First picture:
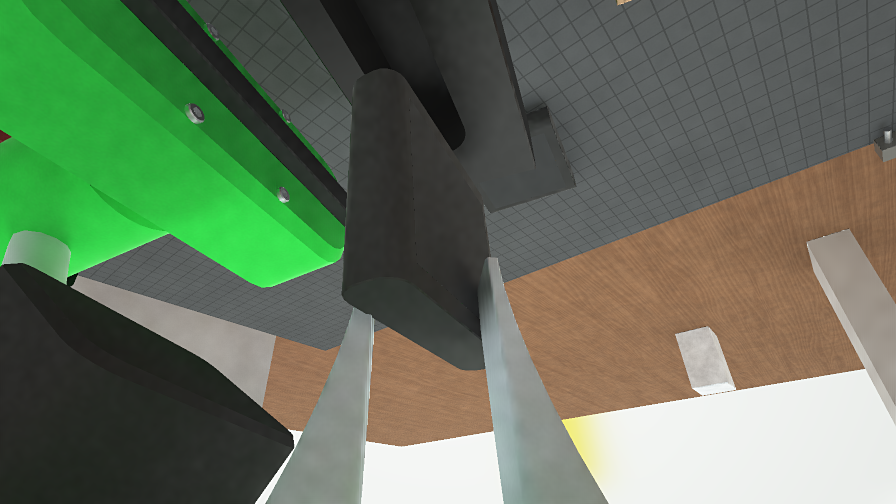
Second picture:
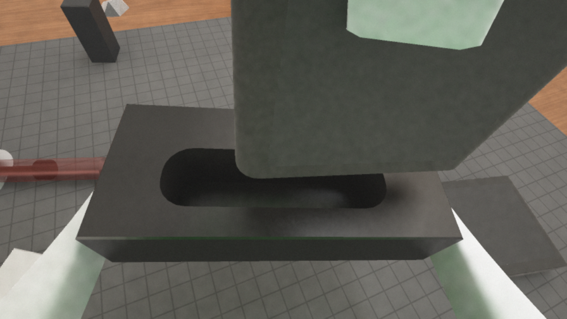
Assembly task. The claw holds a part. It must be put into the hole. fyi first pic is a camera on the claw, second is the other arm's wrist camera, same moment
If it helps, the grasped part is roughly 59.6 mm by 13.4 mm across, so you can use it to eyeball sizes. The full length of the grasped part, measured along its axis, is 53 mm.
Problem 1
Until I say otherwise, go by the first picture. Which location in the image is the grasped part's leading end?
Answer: (427,154)

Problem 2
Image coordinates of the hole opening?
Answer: (401,71)

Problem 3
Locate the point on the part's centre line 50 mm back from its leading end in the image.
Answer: (439,321)

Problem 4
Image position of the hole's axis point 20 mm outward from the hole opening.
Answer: (398,124)

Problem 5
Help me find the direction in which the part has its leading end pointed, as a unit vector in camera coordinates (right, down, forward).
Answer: [-0.08, -0.85, 0.52]

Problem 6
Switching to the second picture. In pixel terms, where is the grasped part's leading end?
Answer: (352,153)

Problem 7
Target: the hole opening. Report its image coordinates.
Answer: (277,177)

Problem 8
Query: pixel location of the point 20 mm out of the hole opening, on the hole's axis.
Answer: (285,134)

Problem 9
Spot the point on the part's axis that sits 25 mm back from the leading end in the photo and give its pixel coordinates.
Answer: (394,72)

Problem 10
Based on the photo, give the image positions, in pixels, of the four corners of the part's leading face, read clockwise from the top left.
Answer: (234,135), (442,131), (465,170), (236,180)

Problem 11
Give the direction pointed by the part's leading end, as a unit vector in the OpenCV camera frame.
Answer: [-0.12, 0.59, 0.80]

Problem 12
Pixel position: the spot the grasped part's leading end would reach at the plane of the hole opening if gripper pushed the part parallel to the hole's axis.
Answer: (338,178)

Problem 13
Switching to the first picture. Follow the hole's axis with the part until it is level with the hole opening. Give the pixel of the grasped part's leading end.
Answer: (427,121)

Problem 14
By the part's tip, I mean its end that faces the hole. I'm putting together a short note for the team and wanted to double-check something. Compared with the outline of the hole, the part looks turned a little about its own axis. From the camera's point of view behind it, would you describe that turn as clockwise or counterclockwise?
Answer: Counterclockwise

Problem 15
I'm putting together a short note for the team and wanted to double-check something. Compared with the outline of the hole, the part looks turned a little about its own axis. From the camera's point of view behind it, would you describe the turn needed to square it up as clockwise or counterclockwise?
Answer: Clockwise

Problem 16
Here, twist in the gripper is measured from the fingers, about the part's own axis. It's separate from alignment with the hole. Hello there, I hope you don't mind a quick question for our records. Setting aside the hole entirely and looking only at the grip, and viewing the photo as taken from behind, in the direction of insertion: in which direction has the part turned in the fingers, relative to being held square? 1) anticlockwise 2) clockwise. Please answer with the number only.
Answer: 1

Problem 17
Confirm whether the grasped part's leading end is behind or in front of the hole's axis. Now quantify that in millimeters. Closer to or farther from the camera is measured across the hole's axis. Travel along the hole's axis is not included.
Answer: Behind, 17 mm

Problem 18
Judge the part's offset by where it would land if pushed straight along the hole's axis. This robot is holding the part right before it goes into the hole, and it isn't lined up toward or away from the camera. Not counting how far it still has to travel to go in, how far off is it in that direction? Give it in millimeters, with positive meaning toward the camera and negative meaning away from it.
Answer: -17 mm

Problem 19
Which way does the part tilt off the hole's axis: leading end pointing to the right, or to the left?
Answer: Left

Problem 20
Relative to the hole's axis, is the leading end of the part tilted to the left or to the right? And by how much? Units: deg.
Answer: Left, 2.7 degrees
